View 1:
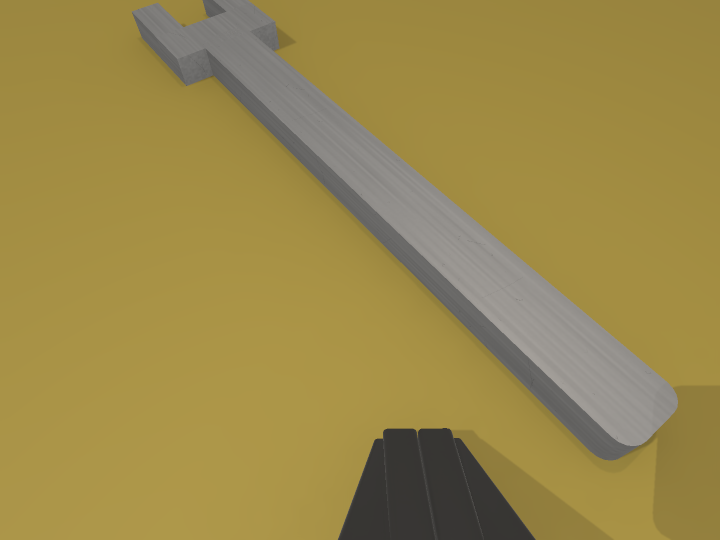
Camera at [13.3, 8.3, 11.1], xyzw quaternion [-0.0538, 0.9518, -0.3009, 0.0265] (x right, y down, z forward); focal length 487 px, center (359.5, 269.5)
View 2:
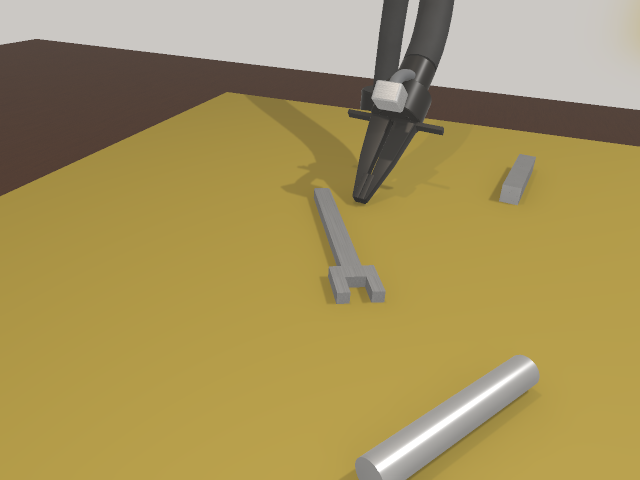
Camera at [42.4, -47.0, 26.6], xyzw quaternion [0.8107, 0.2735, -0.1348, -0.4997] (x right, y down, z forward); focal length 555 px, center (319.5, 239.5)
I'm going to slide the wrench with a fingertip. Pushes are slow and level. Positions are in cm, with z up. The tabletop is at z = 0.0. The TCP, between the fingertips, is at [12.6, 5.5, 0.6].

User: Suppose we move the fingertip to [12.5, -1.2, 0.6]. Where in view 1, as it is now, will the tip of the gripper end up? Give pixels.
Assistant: [431, 214]

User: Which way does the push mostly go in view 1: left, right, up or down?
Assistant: up

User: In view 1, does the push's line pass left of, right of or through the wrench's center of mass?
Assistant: Right of it

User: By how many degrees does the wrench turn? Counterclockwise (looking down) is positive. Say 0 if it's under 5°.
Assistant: 11

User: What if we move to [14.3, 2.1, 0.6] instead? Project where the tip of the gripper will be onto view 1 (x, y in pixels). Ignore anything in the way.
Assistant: [357, 308]
